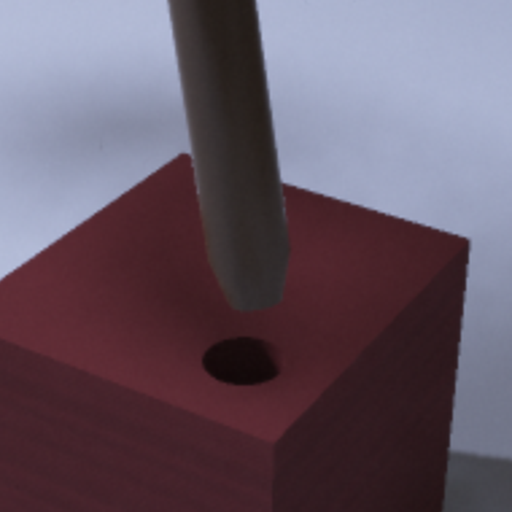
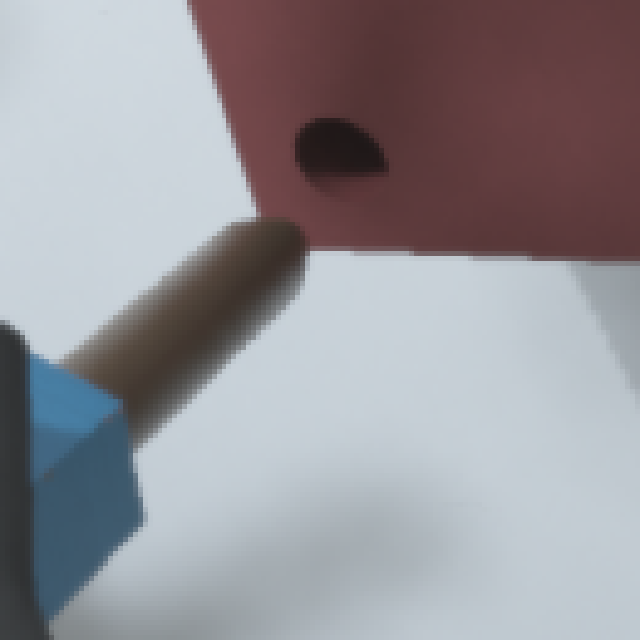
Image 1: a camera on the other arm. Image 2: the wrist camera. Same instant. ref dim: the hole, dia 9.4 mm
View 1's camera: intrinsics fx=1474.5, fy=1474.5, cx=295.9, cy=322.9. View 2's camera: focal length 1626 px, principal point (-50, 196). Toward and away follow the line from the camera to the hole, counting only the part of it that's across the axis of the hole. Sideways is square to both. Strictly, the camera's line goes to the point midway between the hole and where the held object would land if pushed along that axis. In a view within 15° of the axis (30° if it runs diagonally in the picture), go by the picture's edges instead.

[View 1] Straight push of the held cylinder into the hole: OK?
No. Swing the held cylinder's tail end 8 deg right and 15 deg towards the camera, pivoting on its leading end. Move the held cylinder 1.3 mm left and 3.4 mm away from the camera. Then guide it straight in.
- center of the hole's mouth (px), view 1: (244, 360)
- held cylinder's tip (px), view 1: (256, 301)
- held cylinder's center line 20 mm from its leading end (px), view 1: (229, 116)
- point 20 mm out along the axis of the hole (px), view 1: (244, 204)
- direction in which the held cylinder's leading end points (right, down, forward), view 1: [0.13, 0.94, 0.32]
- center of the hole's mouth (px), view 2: (340, 160)
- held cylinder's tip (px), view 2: (279, 246)
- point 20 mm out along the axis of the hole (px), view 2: (241, 284)
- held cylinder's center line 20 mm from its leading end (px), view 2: (188, 326)
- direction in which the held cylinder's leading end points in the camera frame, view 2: [0.53, -0.30, 0.79]
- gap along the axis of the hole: 10.1 mm
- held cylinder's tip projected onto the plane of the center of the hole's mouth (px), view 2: (327, 186)
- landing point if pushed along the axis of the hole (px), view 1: (255, 378)
